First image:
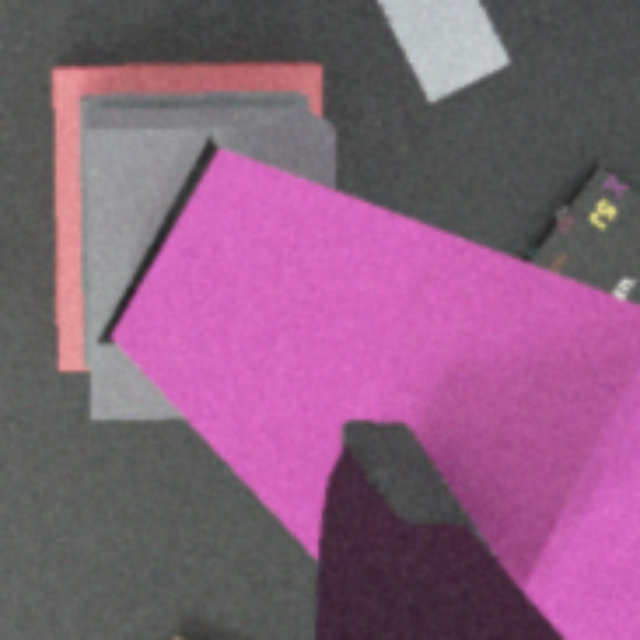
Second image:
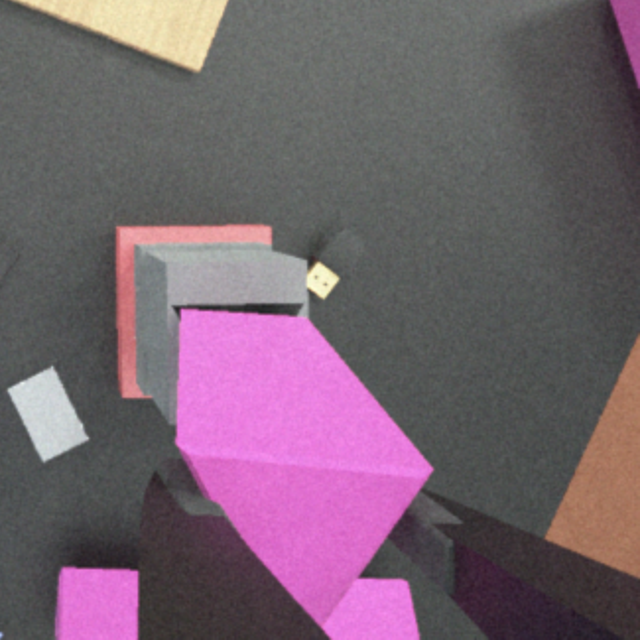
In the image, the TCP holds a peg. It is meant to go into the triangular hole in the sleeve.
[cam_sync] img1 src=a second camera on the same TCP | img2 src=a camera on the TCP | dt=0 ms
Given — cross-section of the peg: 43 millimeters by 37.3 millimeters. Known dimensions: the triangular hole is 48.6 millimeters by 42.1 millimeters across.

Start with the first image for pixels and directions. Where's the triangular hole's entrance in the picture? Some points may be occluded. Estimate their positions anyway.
(213, 272)
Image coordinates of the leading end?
(215, 271)
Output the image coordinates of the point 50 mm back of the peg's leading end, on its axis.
(303, 330)
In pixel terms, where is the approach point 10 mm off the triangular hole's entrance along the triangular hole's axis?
(217, 282)
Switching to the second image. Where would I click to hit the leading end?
(241, 347)
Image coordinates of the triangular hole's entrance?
(238, 342)
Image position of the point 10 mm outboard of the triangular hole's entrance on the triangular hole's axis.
(246, 348)
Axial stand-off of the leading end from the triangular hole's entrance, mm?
4.1 mm
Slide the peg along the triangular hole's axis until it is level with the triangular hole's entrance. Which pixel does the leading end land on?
(238, 345)
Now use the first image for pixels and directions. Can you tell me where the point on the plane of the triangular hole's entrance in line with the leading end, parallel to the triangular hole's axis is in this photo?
(213, 267)
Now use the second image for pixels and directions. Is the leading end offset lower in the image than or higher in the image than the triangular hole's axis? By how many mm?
lower, 1.0 mm
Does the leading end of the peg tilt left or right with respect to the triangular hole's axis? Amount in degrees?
right, 12°
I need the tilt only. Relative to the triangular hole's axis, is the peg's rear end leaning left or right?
left
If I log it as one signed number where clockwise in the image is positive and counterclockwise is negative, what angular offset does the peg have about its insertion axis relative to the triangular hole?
3°
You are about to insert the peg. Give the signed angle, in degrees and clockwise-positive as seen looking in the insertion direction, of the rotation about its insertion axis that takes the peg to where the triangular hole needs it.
-3°
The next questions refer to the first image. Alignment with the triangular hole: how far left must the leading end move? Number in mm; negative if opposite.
0.1
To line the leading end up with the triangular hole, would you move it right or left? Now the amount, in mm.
left, 0.1 mm
